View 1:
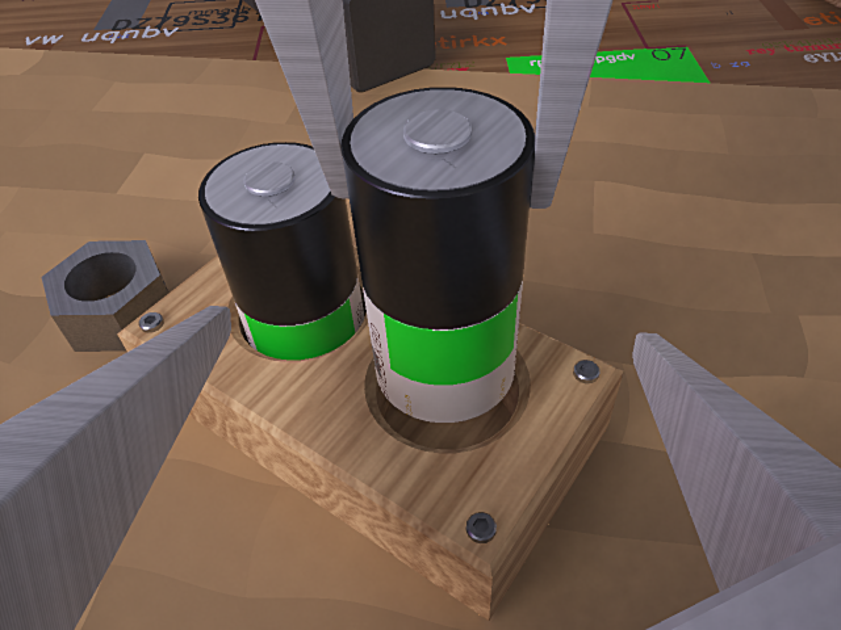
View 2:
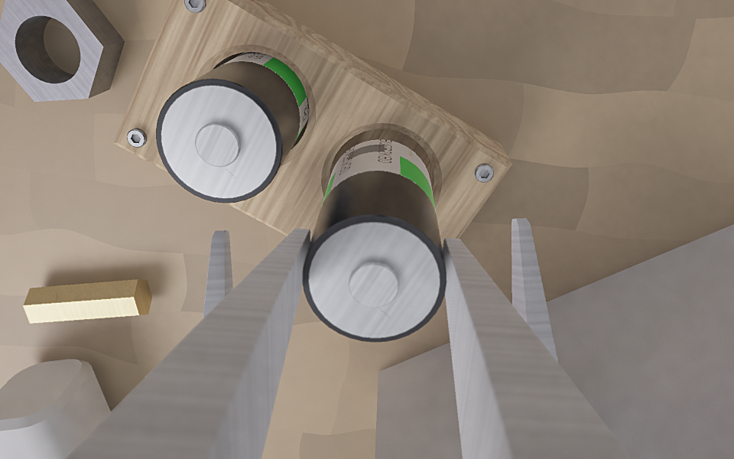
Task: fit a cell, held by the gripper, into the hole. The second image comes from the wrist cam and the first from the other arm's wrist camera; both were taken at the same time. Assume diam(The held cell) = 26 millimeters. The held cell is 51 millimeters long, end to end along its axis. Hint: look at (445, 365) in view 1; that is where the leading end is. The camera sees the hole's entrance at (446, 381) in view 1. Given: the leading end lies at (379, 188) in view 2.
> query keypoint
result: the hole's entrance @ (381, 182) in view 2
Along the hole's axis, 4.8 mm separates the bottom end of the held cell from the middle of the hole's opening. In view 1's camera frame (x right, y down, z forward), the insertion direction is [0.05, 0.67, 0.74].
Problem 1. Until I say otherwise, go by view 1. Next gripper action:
It's lined up and straight, so guide it straight in.
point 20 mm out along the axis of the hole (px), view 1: (444, 311)
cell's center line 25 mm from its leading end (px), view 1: (441, 269)
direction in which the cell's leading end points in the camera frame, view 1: [0.05, 0.67, 0.74]
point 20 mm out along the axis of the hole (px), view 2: (379, 210)
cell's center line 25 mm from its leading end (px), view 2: (377, 227)
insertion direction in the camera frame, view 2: [0.04, -0.40, 0.92]
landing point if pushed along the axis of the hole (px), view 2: (380, 182)
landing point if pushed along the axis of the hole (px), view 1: (445, 380)
